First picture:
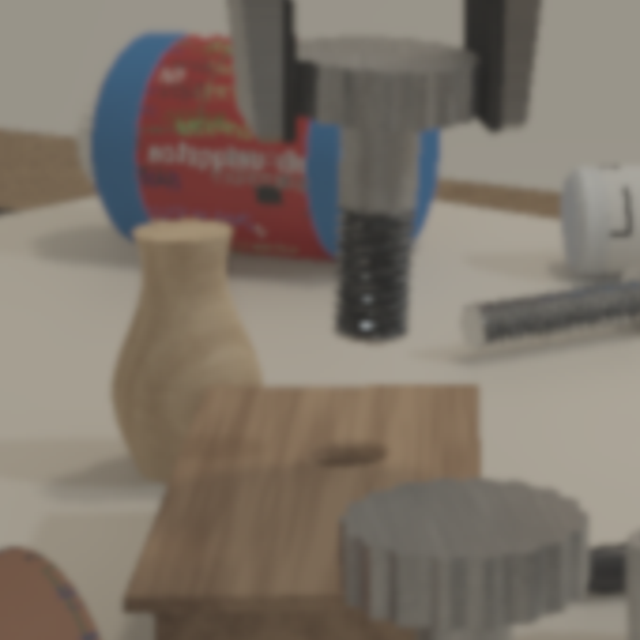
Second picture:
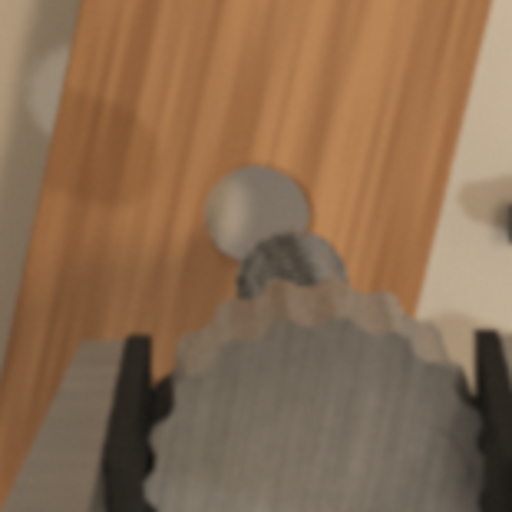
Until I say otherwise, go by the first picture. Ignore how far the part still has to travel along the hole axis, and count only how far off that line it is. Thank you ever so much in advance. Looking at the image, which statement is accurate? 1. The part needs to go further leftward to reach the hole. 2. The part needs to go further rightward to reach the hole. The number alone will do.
1

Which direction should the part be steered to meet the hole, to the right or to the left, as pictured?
It should be steered to the left.

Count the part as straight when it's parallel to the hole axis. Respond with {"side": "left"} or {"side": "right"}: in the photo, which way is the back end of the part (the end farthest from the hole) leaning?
{"side": "right"}

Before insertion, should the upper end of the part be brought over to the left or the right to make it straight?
left

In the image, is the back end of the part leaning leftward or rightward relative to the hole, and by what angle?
Rightward, 4°

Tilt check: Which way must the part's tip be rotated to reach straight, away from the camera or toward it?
The tip must be rotated 3° toward the camera.

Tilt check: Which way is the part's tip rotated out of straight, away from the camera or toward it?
The tip is rotated 3° away from the camera.

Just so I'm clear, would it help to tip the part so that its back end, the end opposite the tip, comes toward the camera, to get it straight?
No
